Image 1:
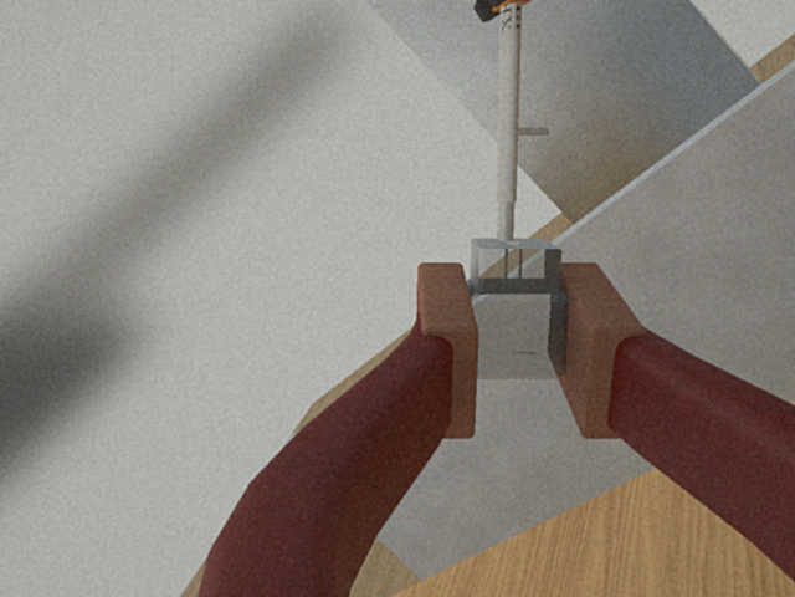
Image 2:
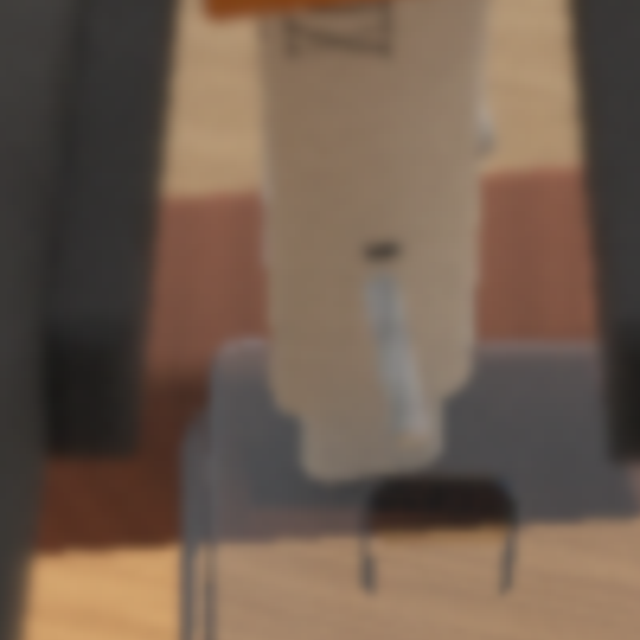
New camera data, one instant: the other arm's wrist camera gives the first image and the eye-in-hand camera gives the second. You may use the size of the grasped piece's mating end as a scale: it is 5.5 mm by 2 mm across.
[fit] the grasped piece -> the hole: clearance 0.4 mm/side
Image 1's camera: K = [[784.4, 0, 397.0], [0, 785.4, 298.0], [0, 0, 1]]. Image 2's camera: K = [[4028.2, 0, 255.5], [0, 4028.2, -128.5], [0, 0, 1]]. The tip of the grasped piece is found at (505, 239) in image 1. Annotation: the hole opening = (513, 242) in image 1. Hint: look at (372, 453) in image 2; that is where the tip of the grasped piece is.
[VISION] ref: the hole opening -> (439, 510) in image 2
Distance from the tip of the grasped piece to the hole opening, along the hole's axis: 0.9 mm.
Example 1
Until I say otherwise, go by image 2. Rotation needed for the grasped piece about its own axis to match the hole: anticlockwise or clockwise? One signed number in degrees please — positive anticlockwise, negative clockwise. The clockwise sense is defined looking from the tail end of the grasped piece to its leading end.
-10
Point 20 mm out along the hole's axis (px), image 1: (516, 135)
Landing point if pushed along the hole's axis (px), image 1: (505, 244)
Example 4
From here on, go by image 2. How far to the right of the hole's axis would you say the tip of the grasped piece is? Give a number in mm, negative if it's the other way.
-2.7
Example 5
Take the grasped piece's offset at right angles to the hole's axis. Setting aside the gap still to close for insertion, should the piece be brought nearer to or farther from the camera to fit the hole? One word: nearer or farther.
nearer
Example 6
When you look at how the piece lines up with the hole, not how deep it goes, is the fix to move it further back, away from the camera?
No
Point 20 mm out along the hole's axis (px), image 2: (447, 302)
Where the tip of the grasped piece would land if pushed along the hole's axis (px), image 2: (372, 461)
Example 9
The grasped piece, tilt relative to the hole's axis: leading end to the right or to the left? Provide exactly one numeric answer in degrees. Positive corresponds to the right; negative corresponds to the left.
0
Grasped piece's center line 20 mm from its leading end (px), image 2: (372, 239)
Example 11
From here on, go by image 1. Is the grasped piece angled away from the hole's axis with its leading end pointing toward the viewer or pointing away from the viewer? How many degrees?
0 deg
